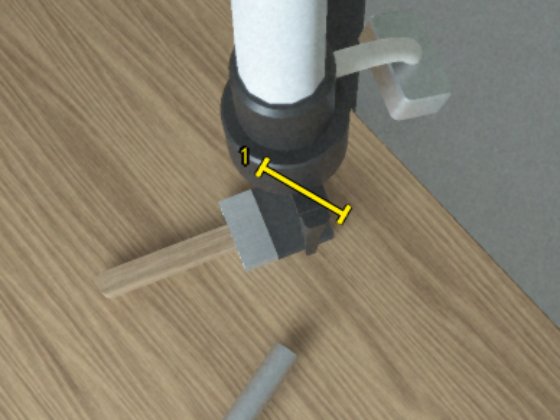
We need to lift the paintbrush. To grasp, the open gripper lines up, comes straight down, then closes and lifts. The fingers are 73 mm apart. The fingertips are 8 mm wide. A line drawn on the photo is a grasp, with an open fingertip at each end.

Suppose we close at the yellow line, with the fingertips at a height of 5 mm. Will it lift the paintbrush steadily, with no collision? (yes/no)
no
